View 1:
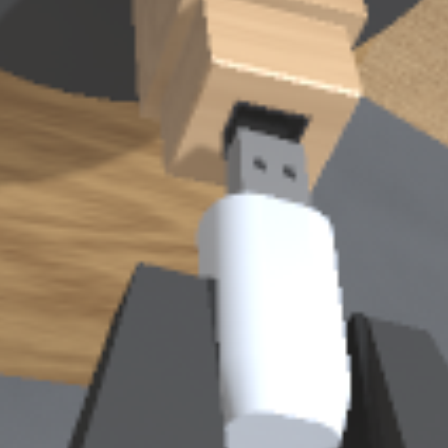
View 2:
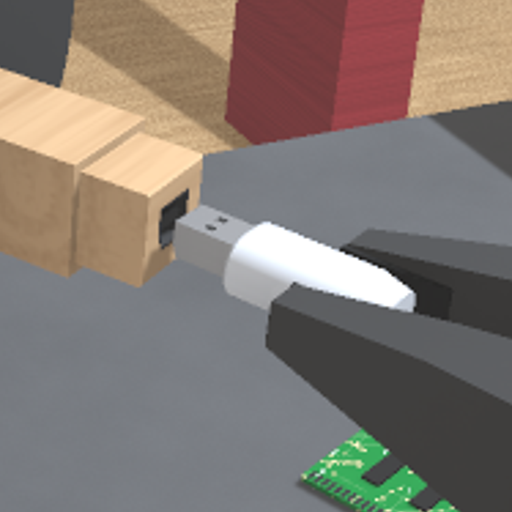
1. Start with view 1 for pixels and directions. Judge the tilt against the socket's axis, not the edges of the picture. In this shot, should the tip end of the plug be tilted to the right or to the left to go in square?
It should be tilted to the left.
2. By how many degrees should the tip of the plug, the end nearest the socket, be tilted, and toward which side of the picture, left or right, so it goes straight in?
3° to the left
